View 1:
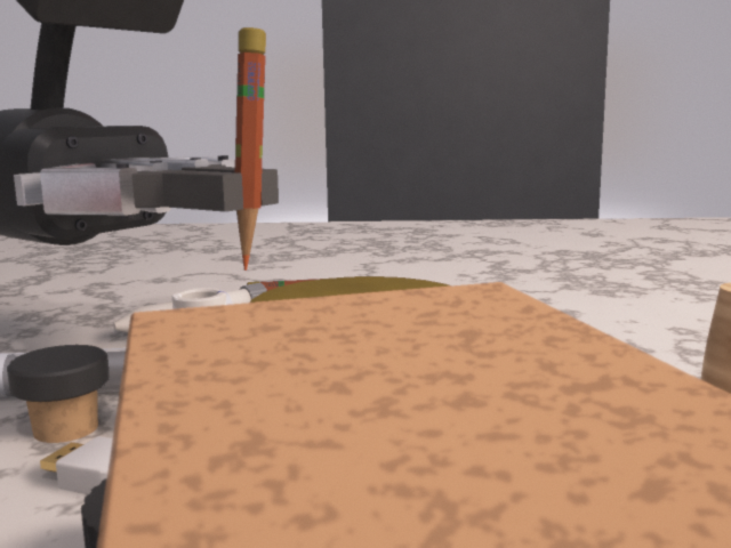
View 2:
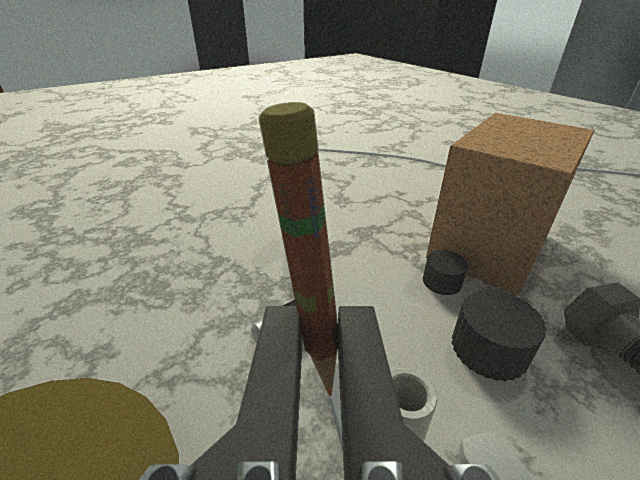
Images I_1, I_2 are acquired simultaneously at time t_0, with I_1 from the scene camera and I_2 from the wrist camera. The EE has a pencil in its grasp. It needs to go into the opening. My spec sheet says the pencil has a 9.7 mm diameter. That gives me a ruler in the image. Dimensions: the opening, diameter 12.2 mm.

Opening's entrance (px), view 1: (198, 293)
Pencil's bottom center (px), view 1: (245, 270)
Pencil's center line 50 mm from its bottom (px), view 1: (249, 132)
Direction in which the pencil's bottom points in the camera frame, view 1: [-0.05, 0.99, 0.14]
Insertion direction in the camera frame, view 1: [0.02, 0.98, 0.22]
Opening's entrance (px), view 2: (408, 391)
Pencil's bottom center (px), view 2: (330, 394)
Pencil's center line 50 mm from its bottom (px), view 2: (310, 269)
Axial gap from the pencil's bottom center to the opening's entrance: 3.2 mm
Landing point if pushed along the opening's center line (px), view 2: (330, 400)
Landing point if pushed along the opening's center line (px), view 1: (245, 278)
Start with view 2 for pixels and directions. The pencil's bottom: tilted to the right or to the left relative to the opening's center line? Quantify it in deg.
Right, 6°
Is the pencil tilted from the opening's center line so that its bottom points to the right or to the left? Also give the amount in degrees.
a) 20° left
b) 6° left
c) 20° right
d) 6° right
d
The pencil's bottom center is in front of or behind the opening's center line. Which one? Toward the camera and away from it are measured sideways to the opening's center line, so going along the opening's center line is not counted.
In front
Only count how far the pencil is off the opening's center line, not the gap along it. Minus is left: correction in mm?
23.7 mm
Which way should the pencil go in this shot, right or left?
It should go right.
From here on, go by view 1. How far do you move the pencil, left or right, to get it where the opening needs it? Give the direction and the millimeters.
16.7 mm left
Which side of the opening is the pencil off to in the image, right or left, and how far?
Right, 16.7 mm
